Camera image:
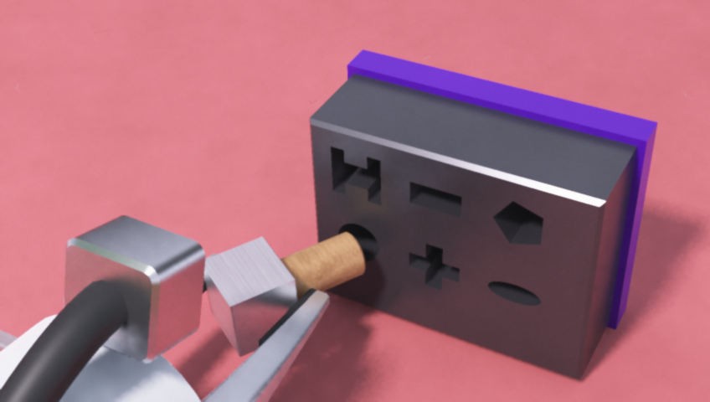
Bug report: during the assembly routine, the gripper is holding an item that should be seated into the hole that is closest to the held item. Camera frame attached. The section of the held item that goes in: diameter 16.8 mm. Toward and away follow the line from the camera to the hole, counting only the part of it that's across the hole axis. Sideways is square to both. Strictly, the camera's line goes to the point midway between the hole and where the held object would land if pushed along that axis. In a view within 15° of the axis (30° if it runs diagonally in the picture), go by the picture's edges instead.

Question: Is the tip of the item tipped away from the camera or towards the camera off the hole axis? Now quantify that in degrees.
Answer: towards, 20°
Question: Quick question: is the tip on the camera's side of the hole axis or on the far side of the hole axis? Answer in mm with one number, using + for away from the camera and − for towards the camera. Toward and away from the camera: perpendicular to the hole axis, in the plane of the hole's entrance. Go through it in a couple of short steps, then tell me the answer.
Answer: Tip at [355, 252], hole at [358, 242]
Gap along the axis ≈ 6.8 mm
Pushed straight in, it lands at [364, 241]
Its miss has a component of 4.5 px towards the camera
Scale that way ≈ 1.78 px/mm
Offset = 4.5 / 1.78 = 2.5 mm
Final answer: -2.5
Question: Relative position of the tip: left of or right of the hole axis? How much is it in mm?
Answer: right, 1.4 mm
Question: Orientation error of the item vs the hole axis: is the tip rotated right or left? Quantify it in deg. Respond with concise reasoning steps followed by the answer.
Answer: Tip at [355, 252]
50 mm back along its center line: [232, 304]
If it were straight, that would be at [285, 339]
The difference has a component of 64.5 px left
At about 2.89 px/mm, that's 64.5 / 2.89 = 22.3 mm
Its rear end leans asin(22.3 / 50) = 26° that way, so its tip points right
Final answer: right, 26°
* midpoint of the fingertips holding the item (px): [271, 276]
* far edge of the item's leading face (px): [352, 260]
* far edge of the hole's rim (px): [348, 254]
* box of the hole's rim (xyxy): [338, 223, 379, 261]
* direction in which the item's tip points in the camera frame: [0.87, -0.35, 0.34]
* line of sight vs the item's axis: 71°
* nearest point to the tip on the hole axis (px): [349, 253]
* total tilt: 33°
